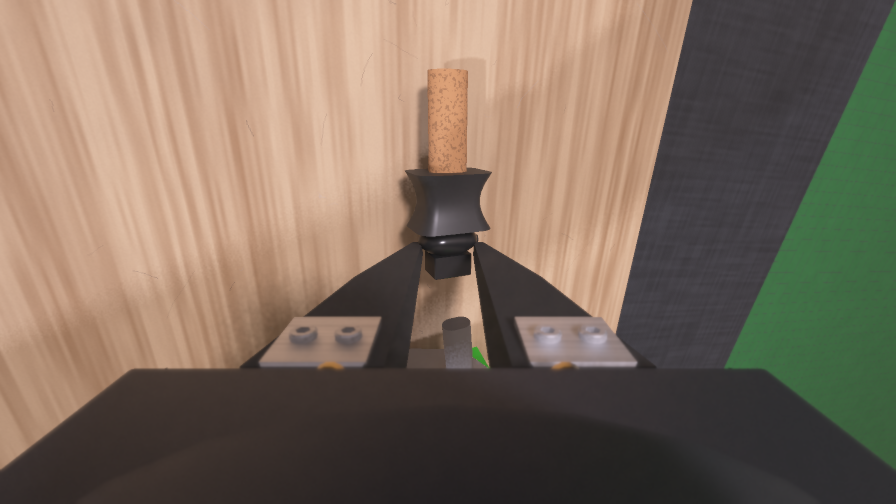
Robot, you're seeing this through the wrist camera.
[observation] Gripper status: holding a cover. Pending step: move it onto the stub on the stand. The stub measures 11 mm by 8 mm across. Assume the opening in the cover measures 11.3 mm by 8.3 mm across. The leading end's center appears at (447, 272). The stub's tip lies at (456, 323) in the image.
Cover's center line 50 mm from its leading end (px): (447, 144)
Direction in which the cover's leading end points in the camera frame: [0.00, 0.95, 0.30]
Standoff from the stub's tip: 12.7 mm
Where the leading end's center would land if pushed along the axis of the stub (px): (450, 299)
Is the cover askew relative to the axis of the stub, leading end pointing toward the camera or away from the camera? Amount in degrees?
Toward, 8°
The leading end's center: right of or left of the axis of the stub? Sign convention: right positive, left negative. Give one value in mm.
-1.6
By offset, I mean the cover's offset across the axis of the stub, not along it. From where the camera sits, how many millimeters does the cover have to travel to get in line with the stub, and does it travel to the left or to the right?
1.6 mm, to the right
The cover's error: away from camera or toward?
Away from the camera.
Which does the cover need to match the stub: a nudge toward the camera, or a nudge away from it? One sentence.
It needs a nudge toward the camera.
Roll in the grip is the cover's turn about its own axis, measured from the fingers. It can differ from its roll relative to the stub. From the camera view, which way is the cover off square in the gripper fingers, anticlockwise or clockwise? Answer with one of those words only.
anticlockwise
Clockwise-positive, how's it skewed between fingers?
-22°
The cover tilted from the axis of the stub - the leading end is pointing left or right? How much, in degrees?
Left, 5°
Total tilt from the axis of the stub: 9°
